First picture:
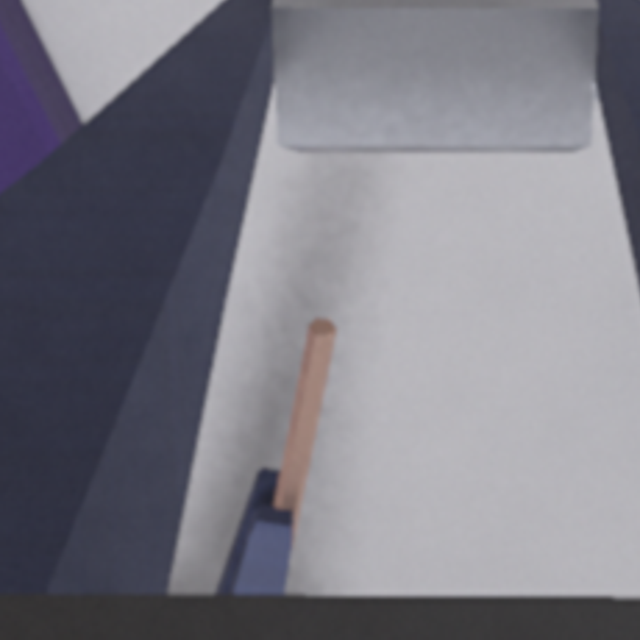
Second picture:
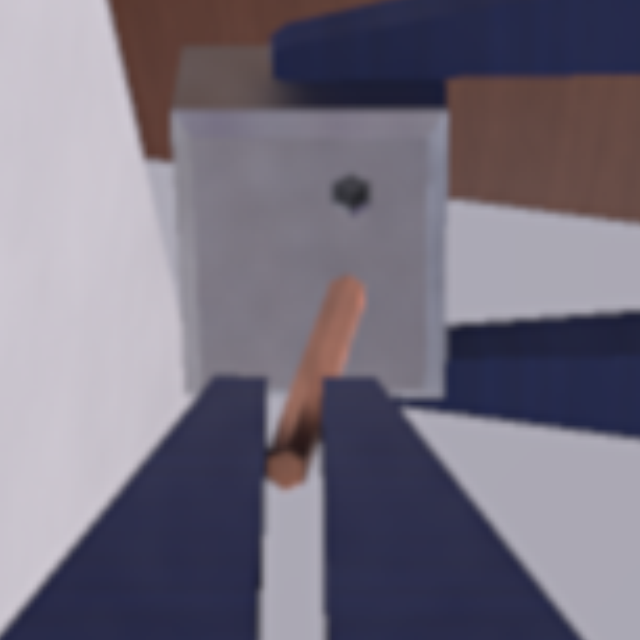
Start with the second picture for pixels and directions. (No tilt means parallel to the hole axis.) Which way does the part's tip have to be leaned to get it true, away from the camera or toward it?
Toward
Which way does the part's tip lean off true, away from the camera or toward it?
Away
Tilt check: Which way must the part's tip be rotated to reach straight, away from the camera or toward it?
The tip must be rotated 10° toward the camera.
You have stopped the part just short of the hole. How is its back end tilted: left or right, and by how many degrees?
Left, 6°
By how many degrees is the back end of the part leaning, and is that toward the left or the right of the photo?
6°, toward the left.
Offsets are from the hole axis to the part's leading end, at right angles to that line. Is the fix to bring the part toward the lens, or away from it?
Away from the lens, 4.4 mm.
